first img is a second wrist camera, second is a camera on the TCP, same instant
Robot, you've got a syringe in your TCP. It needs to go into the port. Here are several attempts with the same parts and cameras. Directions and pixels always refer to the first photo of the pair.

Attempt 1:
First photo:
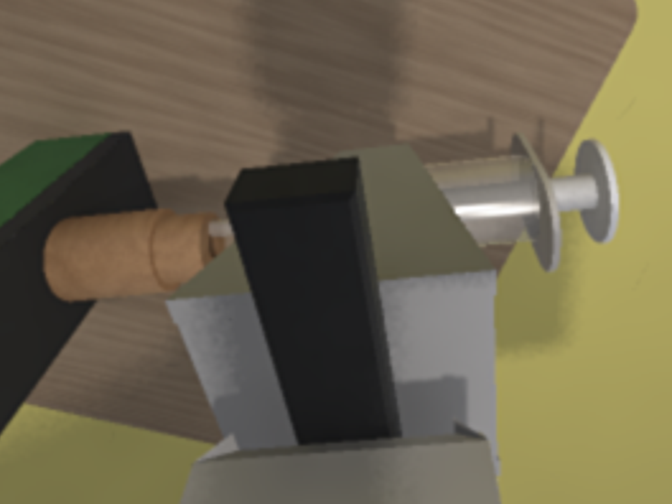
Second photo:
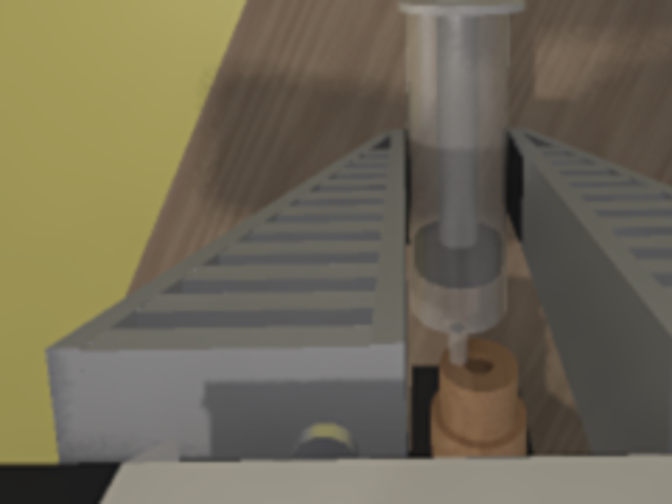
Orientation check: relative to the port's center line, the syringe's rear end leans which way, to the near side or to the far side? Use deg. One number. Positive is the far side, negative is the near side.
0.0

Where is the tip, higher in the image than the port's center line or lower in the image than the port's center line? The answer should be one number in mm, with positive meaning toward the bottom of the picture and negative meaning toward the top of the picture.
-4.2

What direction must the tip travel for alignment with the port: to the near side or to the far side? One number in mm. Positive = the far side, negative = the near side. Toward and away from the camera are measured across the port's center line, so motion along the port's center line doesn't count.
1.7

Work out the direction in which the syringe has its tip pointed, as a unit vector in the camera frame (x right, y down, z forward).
[-0.99, 0.10, 0.06]

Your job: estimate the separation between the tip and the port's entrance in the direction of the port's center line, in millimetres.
0.6 mm

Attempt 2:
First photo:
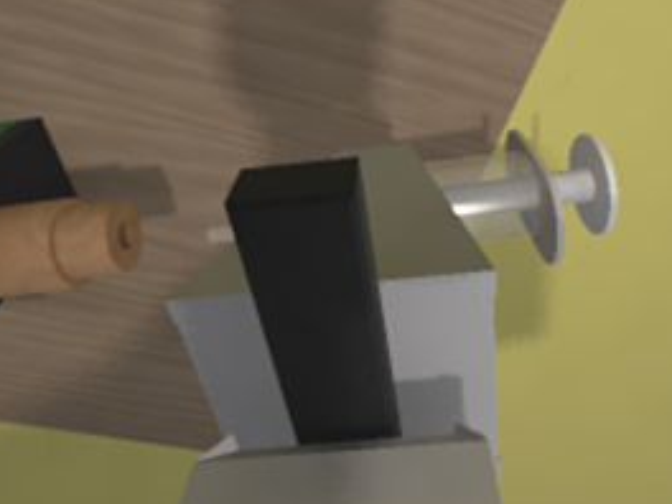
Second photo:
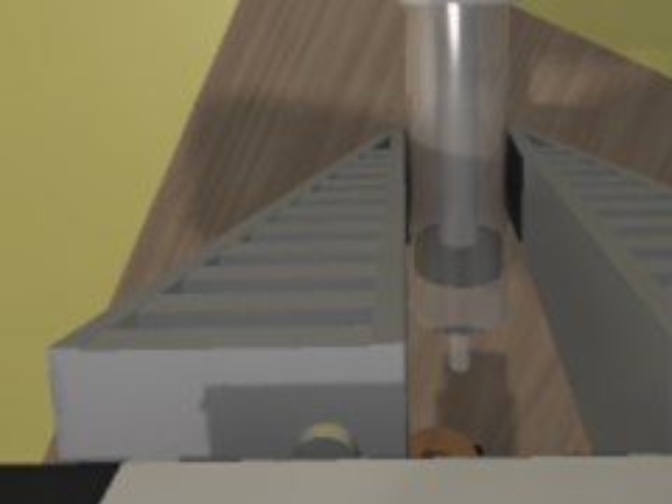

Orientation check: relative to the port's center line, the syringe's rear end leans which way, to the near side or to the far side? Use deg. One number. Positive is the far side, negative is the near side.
0.0

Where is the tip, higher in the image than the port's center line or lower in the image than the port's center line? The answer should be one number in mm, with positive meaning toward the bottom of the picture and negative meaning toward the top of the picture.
2.6

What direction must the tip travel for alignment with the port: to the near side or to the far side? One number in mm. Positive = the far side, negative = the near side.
-6.0

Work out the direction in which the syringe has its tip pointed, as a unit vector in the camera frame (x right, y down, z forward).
[-0.99, 0.13, 0.00]

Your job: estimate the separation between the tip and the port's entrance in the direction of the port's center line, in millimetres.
18.1 mm

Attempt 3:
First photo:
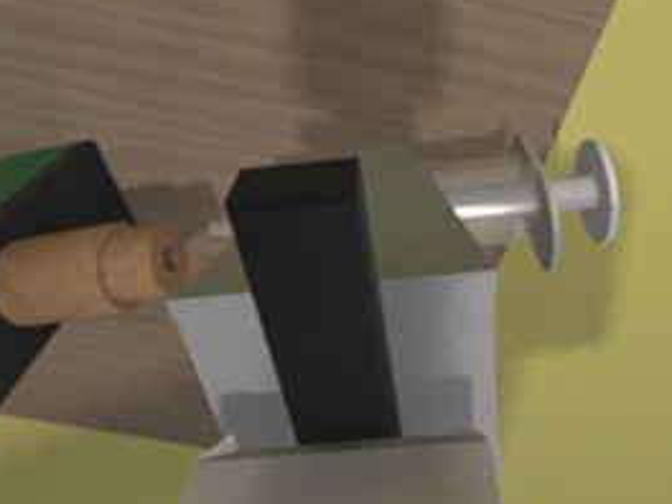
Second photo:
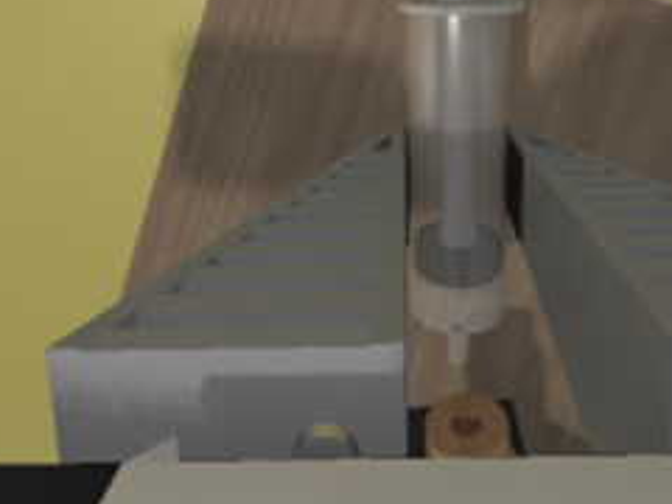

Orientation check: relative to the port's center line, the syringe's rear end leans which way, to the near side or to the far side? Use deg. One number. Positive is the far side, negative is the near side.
3.5

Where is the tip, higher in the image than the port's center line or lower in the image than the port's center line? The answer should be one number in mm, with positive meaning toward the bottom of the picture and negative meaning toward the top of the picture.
-5.5

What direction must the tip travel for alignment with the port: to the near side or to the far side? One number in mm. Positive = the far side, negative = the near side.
-8.6

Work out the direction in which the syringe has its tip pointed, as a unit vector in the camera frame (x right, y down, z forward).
[-0.99, 0.10, 0.06]

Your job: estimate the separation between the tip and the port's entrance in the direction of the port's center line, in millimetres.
7.2 mm

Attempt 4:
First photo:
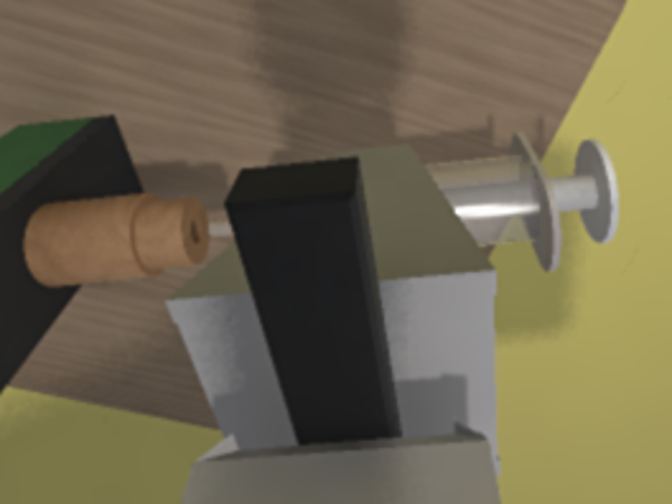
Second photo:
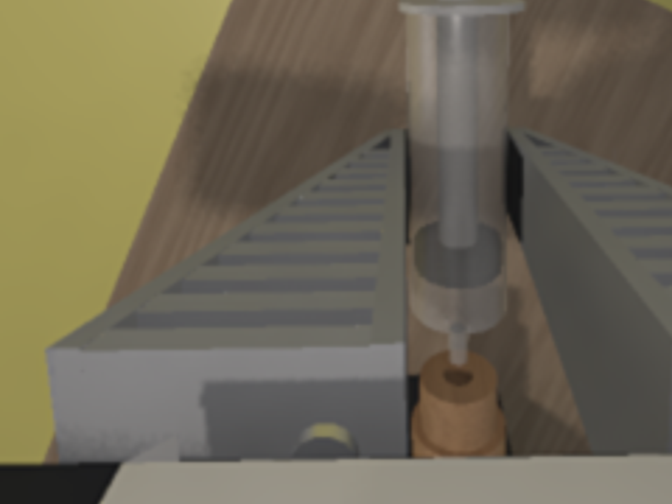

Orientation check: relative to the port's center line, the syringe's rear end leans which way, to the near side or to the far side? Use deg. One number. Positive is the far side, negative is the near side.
0.0

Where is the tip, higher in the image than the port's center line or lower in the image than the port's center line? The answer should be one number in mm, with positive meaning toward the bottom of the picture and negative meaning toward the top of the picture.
0.0

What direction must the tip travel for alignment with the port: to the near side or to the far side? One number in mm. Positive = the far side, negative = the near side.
0.0

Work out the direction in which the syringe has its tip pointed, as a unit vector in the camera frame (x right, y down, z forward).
[-0.99, 0.10, 0.06]

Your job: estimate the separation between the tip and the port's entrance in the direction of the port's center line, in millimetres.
4.0 mm

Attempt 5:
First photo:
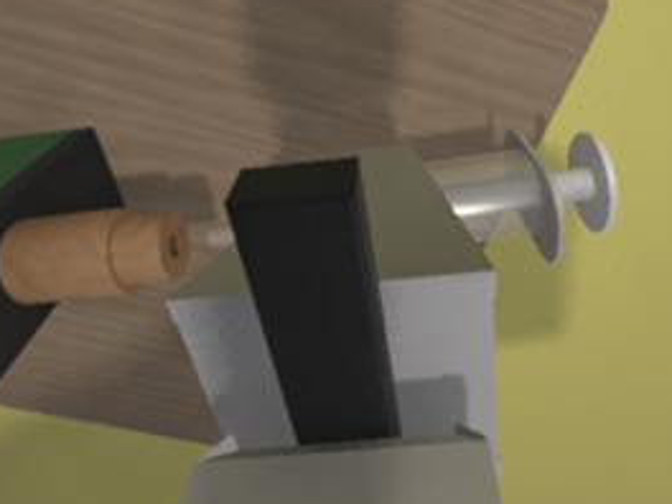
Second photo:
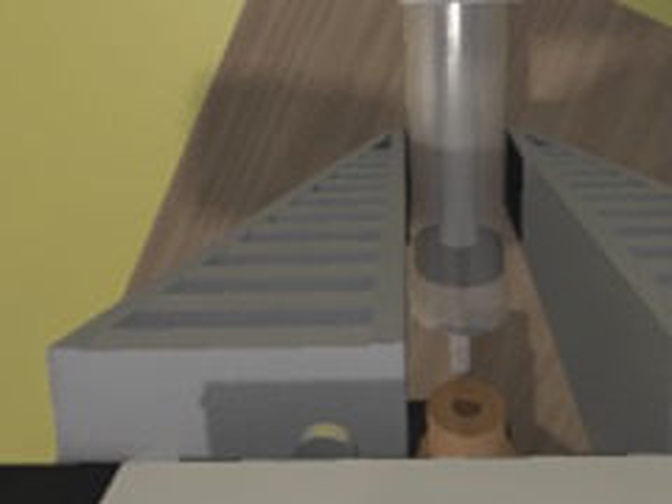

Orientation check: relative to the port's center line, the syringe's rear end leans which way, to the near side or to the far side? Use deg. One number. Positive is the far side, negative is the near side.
2.6

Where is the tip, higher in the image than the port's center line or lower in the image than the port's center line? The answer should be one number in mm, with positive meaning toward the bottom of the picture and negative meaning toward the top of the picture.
-1.1

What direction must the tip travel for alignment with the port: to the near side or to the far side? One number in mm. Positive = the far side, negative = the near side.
0.7

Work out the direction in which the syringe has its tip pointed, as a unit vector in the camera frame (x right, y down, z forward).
[-0.99, 0.14, -0.01]

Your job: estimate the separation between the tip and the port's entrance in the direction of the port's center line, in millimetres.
9.3 mm
